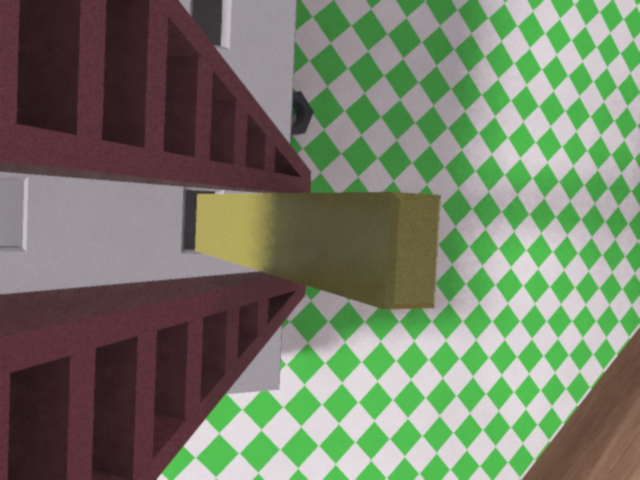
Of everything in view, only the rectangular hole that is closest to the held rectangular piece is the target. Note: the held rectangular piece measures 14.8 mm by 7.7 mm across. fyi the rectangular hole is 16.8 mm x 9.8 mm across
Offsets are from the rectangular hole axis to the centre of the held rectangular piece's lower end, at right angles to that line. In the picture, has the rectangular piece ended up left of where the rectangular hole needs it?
Yes
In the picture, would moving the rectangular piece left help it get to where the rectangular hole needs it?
No
